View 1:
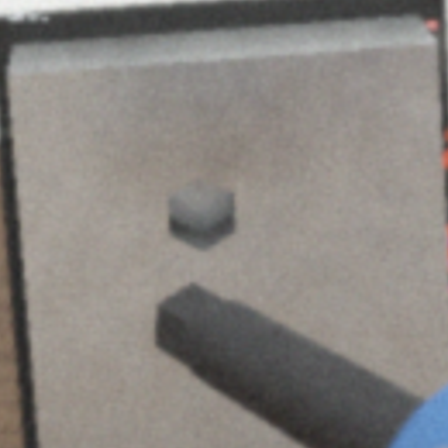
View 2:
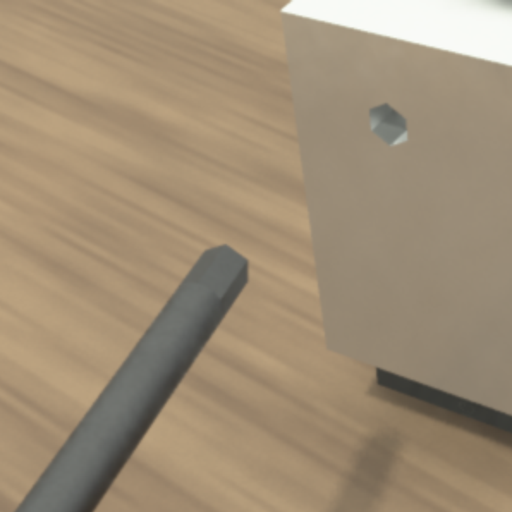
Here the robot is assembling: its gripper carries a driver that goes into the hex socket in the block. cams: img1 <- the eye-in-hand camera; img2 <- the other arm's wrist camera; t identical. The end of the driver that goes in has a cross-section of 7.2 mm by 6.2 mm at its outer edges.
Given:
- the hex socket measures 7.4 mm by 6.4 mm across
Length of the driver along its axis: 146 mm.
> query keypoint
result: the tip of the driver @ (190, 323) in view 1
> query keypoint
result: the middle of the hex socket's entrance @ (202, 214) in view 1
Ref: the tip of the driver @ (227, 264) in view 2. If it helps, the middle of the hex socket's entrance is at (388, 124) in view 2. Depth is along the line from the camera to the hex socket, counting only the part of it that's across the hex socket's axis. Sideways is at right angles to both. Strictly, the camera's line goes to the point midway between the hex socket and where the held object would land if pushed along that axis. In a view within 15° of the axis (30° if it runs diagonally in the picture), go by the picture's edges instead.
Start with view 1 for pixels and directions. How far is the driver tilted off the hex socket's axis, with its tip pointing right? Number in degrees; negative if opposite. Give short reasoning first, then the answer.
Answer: Tip at (190, 323)
30 mm back along its center line: (299, 387)
If it were straight, that would be at (200, 425)
The difference has a component of 99.3 px right
At about 13.41 px/mm, that's 99.3 / 13.41 = 7.4 mm
Its back end leans asin(7.4 / 30) = 14° that way, so its tip points left
Answer: -14
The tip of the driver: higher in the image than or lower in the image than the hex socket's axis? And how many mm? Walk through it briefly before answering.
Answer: Tip at (190, 323), hex socket at (202, 214)
Gap along the axis ≈ 37.6 mm
Pushed straight in, it lands at (180, 223)
Its miss has a component of 8.9 px down in the image
Scale that way ≈ 10.19 px/mm
Offset = 8.9 / 10.19 = 0.9 mm
Answer: 0.9 mm lower
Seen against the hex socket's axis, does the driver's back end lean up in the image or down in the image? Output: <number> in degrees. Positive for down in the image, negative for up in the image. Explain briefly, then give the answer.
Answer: Tip at (190, 323)
30 mm back along its center line: (299, 387)
If it were straight, that would be at (200, 425)
The difference has a component of 33.5 px up in the image
At about 12.92 px/mm, that's 33.5 / 12.92 = 2.6 mm
Its back end leans asin(2.6 / 30) = 5° that way, so its tip points down in the image
Answer: -5
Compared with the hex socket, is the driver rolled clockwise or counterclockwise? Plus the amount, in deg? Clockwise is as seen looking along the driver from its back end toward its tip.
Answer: 5 degrees clockwise
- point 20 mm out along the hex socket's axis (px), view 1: (208, 263)
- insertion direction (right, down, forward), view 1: [-0.04, -0.21, 0.98]
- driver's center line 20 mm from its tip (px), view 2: (167, 350)
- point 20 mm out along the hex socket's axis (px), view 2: (313, 195)
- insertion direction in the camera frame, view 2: [0.55, -0.61, 0.58]
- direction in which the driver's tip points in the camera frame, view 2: [0.32, -0.61, 0.72]
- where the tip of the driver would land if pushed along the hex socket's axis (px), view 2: (376, 125)
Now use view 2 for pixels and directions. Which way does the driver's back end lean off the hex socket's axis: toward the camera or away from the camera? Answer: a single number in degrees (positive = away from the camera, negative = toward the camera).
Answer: -13
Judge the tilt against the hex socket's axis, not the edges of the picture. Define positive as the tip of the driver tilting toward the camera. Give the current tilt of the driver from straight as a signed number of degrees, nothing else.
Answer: -13
